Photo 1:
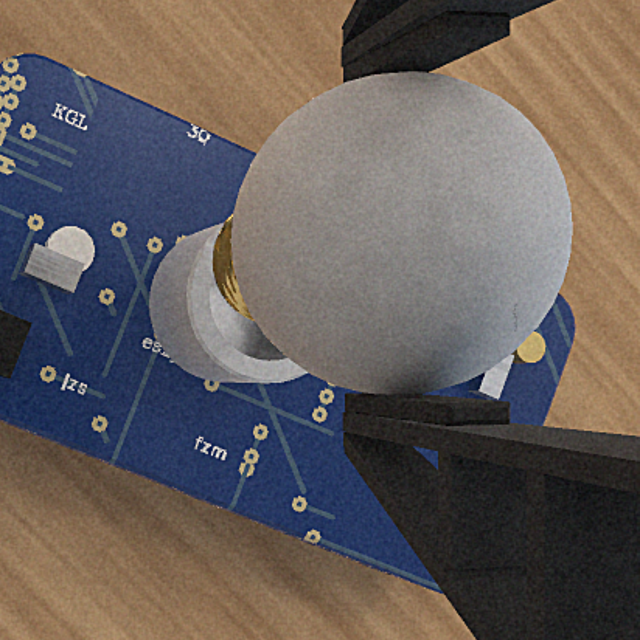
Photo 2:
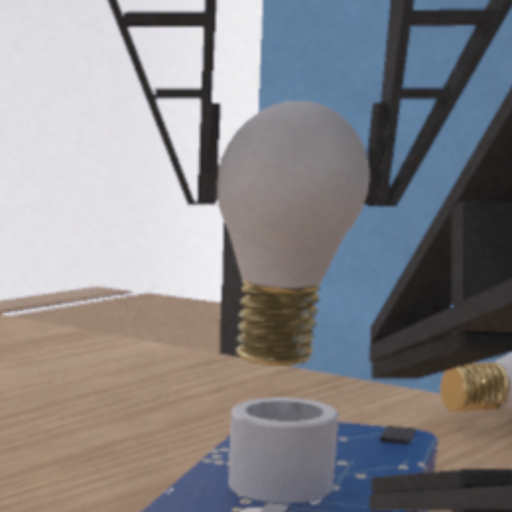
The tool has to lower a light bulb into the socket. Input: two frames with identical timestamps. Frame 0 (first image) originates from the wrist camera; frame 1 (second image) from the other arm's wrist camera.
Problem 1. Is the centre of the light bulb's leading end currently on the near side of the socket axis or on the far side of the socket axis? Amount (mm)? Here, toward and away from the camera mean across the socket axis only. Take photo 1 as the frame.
near side, 3.9 mm

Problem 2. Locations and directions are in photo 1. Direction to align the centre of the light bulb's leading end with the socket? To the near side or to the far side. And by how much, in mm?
far side, 3.9 mm

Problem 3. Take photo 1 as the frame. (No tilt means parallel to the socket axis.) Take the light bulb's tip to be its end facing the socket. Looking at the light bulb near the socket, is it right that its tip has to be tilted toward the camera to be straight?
Yes

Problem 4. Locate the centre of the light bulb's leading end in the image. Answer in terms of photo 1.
(273, 261)

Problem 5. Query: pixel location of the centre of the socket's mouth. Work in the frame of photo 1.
(270, 297)

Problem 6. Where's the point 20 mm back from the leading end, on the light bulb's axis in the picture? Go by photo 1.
(346, 246)

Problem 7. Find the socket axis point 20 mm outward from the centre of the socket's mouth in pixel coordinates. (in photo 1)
(352, 284)

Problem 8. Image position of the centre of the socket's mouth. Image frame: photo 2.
(284, 410)

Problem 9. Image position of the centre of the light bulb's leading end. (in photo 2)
(274, 355)

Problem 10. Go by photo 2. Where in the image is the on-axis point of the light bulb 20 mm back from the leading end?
(285, 242)

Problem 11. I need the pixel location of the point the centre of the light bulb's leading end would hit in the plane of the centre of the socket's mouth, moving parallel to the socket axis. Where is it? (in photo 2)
(271, 417)

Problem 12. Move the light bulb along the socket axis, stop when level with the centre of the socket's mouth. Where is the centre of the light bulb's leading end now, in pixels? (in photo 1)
(233, 271)

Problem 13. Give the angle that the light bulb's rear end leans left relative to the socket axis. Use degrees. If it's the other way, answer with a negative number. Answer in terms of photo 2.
-3

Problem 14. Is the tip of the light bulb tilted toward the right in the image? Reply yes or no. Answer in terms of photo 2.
no
